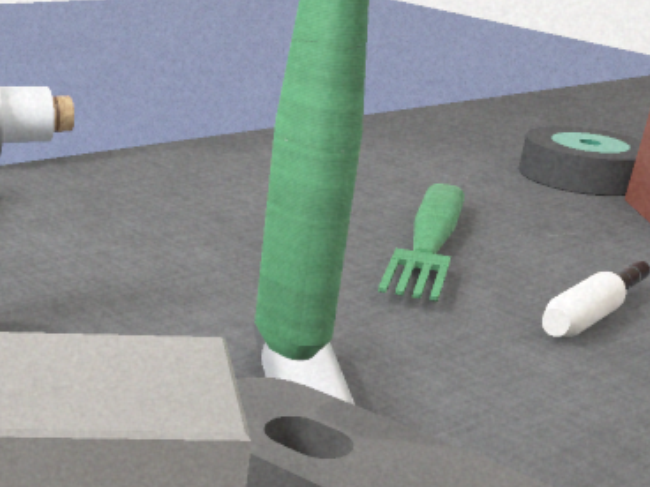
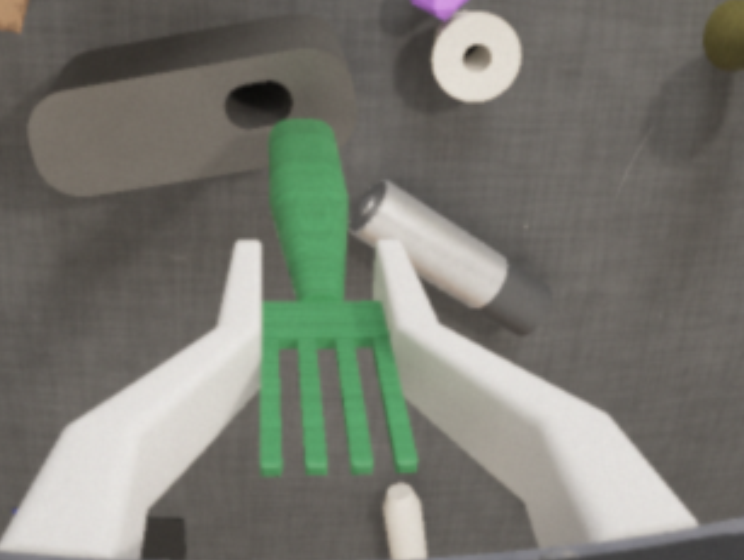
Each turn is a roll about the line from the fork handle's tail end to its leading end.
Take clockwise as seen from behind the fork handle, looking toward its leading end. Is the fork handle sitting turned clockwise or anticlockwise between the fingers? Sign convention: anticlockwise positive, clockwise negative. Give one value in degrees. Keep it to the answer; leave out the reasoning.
0.0
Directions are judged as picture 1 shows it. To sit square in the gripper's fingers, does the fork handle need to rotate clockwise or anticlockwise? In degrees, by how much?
0.0 degrees
